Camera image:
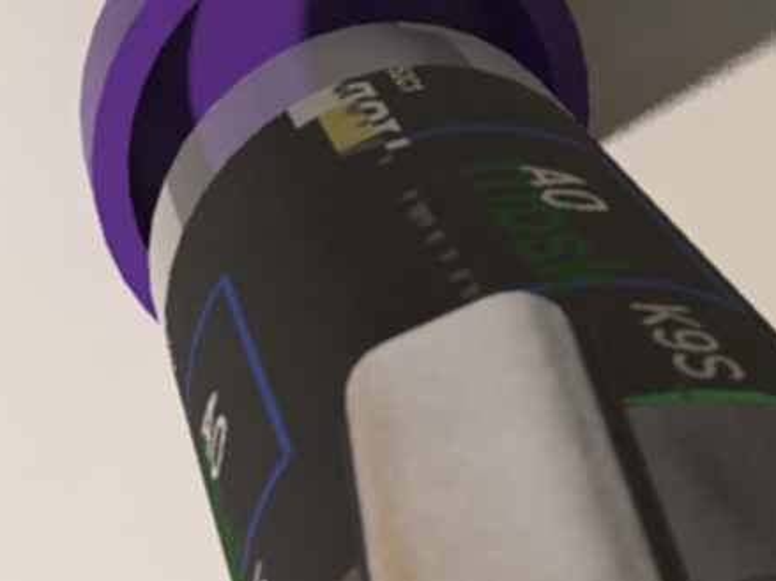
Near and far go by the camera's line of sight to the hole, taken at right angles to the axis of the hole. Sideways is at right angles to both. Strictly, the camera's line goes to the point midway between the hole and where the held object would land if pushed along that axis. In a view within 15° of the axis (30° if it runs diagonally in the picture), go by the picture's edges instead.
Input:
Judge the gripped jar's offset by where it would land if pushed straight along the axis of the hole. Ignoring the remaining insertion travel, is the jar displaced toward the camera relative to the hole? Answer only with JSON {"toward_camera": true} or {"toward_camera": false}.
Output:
{"toward_camera": false}
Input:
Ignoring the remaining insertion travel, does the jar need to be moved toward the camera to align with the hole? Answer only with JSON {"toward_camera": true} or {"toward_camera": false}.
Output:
{"toward_camera": true}
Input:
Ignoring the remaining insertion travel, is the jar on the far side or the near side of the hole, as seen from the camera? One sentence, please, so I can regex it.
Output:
It is on the far side.
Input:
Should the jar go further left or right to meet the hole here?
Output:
right
